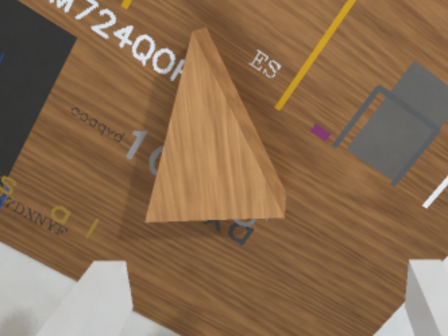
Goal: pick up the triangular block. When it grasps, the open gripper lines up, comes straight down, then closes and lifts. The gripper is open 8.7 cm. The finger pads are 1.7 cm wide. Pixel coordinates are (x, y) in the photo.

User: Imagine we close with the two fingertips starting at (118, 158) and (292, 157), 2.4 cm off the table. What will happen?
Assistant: It's held firmly, and lifts cleanly.
